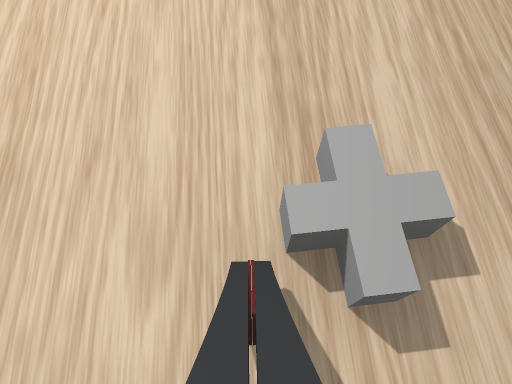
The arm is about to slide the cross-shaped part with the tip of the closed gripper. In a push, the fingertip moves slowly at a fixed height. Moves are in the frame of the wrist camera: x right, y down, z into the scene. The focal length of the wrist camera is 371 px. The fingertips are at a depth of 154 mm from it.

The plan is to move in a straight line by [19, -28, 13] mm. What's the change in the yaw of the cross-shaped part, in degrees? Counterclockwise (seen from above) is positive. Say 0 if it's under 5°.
-21
